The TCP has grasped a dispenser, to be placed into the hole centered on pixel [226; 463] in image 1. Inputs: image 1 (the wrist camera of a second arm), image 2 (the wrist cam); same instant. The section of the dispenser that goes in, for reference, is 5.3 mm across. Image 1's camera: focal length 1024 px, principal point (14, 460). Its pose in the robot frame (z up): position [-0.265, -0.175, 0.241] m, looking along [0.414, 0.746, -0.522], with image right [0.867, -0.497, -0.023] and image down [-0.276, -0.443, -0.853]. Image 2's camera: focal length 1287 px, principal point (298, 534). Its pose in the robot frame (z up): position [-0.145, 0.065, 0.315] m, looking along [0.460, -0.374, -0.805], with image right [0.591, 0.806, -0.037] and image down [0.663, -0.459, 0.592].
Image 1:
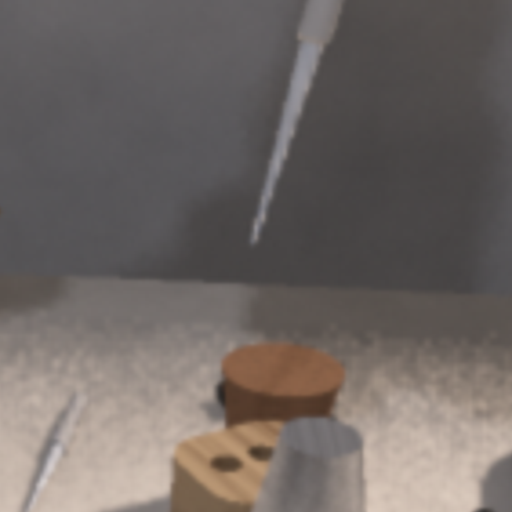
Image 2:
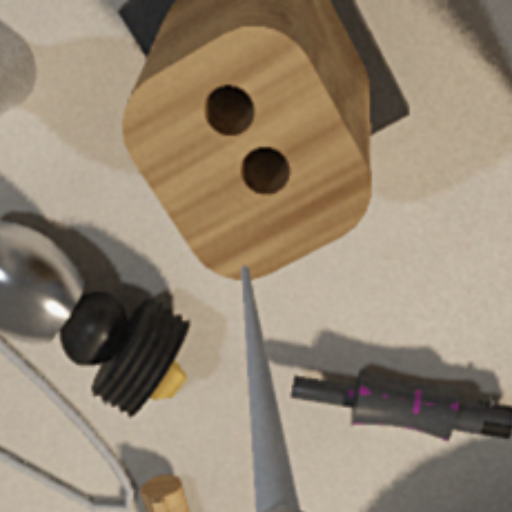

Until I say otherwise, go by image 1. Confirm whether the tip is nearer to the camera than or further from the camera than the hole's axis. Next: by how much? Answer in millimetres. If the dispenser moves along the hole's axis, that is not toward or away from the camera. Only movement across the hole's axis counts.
7.1 mm further
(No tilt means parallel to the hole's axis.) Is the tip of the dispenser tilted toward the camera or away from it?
toward
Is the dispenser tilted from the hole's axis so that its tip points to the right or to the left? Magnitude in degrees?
10.7° left
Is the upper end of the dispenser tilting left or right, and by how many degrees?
Right, 10.7 degrees
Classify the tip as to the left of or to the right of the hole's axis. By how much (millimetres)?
1.0 mm right
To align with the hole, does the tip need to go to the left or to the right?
left
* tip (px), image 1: (252, 243)
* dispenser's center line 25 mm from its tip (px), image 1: (282, 142)
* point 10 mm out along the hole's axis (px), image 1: (229, 432)
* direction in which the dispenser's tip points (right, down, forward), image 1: [-0.20, 0.89, 0.40]
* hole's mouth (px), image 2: (229, 110)
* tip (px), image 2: (245, 269)
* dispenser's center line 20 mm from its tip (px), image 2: (258, 364)
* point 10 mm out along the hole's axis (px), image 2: (224, 130)
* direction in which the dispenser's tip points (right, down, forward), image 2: [-0.11, -0.74, 0.66]
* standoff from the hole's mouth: 60.4 mm
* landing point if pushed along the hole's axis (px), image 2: (269, 121)
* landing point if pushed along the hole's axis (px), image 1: (231, 450)
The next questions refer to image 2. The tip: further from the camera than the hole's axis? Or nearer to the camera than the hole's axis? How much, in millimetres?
0.3 mm further
